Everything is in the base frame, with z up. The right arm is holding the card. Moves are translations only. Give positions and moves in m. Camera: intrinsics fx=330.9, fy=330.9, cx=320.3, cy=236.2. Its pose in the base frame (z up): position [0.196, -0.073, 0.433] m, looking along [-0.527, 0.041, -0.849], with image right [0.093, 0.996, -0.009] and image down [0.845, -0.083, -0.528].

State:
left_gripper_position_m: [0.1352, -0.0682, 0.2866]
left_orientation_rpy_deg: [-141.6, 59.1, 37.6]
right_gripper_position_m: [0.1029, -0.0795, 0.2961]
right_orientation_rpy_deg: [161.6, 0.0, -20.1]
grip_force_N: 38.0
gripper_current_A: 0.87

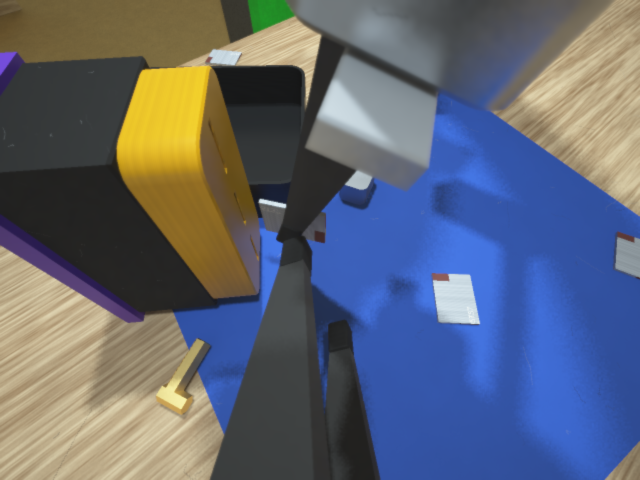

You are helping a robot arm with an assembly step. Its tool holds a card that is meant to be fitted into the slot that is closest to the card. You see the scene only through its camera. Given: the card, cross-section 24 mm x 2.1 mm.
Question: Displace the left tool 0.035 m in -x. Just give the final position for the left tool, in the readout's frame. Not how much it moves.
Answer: [0.1002, -0.0682, 0.2866]
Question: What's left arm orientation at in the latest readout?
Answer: [-141.6, 59.1, 37.6]
